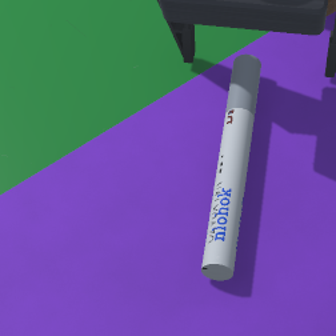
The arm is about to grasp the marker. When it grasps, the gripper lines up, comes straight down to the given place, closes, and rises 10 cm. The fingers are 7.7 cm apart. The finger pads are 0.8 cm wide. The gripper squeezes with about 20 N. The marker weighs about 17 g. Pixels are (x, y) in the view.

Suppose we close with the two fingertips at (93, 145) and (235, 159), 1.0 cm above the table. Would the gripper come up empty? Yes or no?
Yes
